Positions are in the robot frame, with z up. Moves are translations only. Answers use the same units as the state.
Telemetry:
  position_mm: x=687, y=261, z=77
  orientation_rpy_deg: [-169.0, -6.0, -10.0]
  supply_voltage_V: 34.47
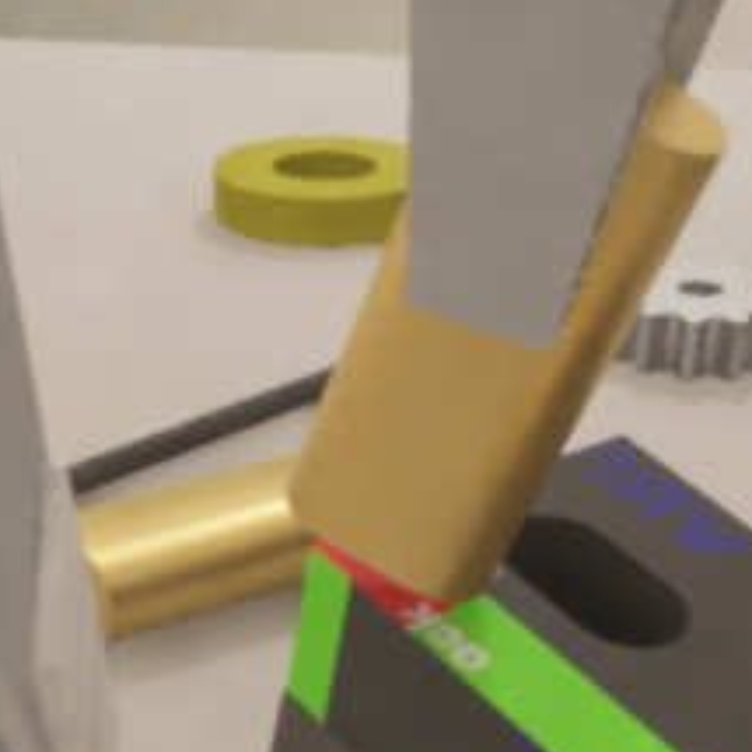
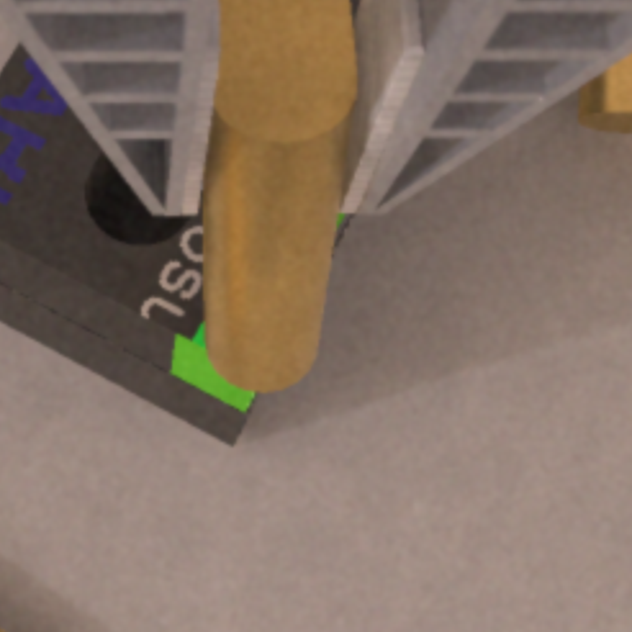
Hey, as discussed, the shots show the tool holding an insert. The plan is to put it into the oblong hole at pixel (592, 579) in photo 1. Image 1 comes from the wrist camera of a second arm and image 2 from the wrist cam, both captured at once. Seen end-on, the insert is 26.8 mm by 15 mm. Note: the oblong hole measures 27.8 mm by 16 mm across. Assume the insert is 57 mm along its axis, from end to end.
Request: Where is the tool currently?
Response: x=687, y=261, z=77
